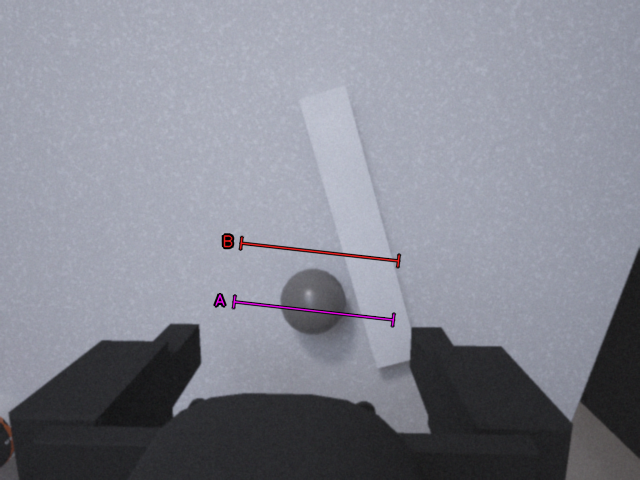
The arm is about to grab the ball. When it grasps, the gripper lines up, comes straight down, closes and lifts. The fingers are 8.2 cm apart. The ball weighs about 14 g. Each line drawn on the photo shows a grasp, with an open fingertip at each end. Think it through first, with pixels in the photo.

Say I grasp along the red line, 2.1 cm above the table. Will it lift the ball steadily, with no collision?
Open fingertips: (241, 243) and (398, 260)
Way in: clear.
Between the pads: nothing. They close 0.3 cm to the side of it.
Answer: No.
